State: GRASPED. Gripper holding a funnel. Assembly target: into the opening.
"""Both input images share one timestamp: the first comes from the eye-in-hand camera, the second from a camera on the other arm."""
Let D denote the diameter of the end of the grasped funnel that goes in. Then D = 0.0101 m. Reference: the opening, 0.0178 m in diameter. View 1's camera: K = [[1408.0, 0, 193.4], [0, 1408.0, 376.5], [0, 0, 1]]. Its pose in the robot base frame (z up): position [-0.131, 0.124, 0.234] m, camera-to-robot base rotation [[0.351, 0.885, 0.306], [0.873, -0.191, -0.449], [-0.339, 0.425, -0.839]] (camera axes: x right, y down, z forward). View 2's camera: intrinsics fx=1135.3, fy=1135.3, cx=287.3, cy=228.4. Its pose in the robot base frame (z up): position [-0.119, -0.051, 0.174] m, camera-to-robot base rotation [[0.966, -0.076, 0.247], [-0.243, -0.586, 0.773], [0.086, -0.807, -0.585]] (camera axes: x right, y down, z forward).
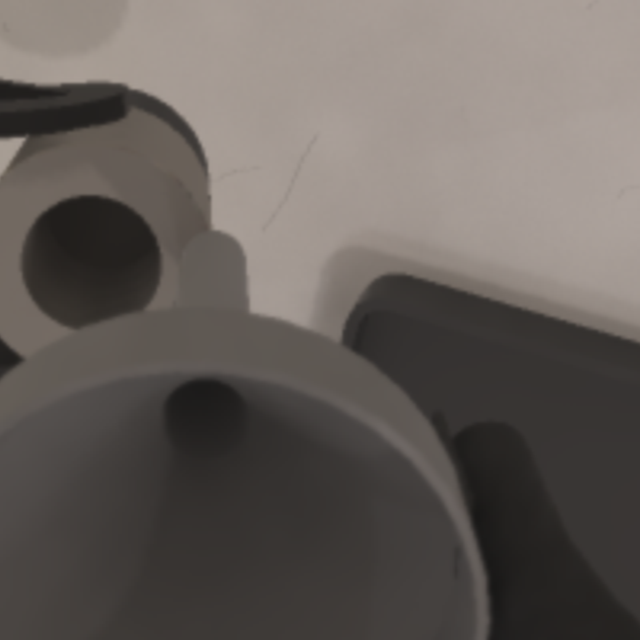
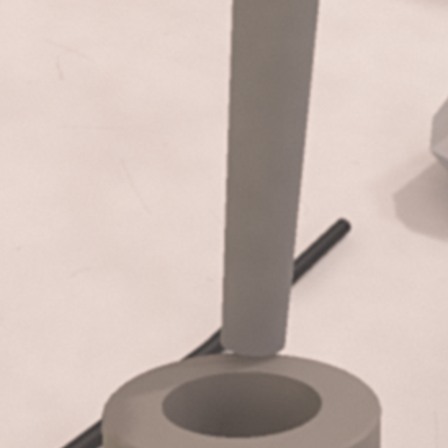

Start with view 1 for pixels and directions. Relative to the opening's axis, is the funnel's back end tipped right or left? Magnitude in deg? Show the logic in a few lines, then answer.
Leading end at (213, 261)
50 mm back along its center line: (204, 438)
If it were straight, that would be at (221, 397)
The difference has a component of 17.0 px left
At about 10.89 px/mm, that's 17.0 / 10.89 = 1.6 mm
Its back end leans asin(1.6 / 50) = 2° that way, so its leading end points right
=> 2° left
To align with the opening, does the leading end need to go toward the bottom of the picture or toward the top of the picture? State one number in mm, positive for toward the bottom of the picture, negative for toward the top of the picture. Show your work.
Leading end at (213, 261), opening at (91, 264)
Gap along the axis ≈ 1.1 mm
Pushed straight in, it lands at (213, 259)
Its miss has a component of 5.5 px toward the top of the picture
Scale that way ≈ 7.73 px/mm
Offset = 5.5 / 7.73 = 0.7 mm
=> 0.7
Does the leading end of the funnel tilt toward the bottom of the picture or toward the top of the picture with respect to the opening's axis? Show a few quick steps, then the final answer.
Leading end at (213, 261)
50 mm back along its center line: (204, 438)
If it were straight, that would be at (221, 397)
The difference has a component of 41.4 px toward the bottom of the picture
At about 10.19 px/mm, that's 41.4 / 10.19 = 4.1 mm
Its back end leans asin(4.1 / 50) = 5° that way, so its leading end points toward the top of the picture
=> up
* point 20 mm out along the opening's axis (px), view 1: (79, 309)
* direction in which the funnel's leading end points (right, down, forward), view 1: [0.03, -0.40, 0.91]
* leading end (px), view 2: (253, 342)
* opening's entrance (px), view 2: (242, 402)
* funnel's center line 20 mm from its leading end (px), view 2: (263, 187)
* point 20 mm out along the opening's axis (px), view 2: (238, 228)
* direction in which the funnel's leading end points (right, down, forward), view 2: [-0.07, 0.95, 0.30]
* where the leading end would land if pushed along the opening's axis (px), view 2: (253, 351)
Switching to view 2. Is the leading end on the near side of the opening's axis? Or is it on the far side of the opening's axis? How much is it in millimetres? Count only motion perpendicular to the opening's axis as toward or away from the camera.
15.3 mm to the far side
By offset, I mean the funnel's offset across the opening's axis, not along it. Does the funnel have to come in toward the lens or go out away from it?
in
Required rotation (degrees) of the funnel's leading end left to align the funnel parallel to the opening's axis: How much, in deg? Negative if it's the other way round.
-4
